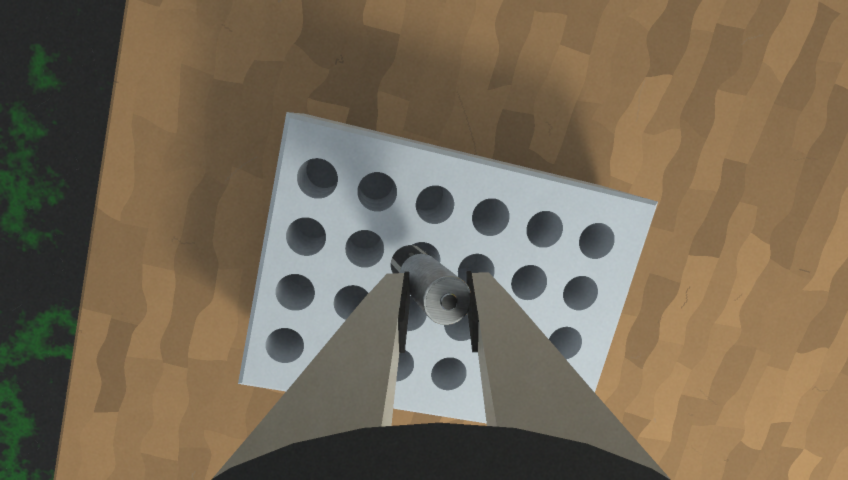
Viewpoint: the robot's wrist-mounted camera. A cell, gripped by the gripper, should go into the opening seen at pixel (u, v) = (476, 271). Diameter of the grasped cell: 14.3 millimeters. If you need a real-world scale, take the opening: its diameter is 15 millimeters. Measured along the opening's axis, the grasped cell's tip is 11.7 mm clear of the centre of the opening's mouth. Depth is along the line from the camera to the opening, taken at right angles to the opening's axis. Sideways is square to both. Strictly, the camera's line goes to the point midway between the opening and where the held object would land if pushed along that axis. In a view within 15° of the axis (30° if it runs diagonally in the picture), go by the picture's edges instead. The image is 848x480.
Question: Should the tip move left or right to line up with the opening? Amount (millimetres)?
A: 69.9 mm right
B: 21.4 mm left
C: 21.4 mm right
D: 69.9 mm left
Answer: C
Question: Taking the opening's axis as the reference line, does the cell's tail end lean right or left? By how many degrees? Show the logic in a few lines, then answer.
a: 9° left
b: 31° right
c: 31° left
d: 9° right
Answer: Tip at (409, 263)
50 mm back along its center line: (448, 301)
If it were straight, that would be at (423, 310)
The difference has a component of 26.7 px right
At about 3.57 px/mm, that's 26.7 / 3.57 = 7.5 mm
Its tail end leans asin(7.5 / 50) = 9° that way, so its tip points left
Answer: d
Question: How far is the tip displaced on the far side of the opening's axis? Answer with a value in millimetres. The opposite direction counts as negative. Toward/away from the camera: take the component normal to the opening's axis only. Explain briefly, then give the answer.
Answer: Tip at (409, 263), opening at (476, 271)
Gap along the axis ≈ 11.7 mm
Pushed straight in, it lands at (407, 255)
Its miss has a component of 45.8 px closer to the camera
Scale that way ≈ 2.41 px/mm
Offset = 45.8 / 2.41 = 19.0 mm
Answer: -19.0
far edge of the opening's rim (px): (484, 287)
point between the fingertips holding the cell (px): (438, 285)
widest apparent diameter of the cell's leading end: 39 px
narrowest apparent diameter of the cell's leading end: 36 px
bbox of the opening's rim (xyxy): [457, 253, 494, 289]
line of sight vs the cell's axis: 18°
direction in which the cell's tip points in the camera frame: [-0.25, -0.18, 0.95]
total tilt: 9°
